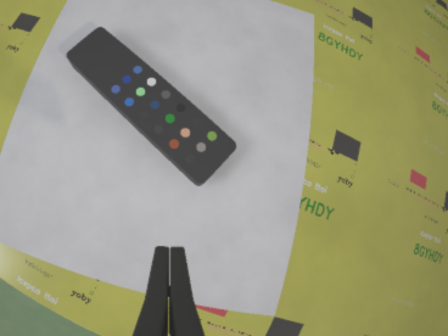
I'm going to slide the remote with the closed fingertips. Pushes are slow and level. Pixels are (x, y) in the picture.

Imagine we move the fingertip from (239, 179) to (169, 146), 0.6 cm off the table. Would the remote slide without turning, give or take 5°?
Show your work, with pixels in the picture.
In the picture, it goes mostly left.
The center of mass is at (144, 99).
The push's line passes below the center of mass.
Pushing left, below the center of mass, turns it clockwise.
Answer: No
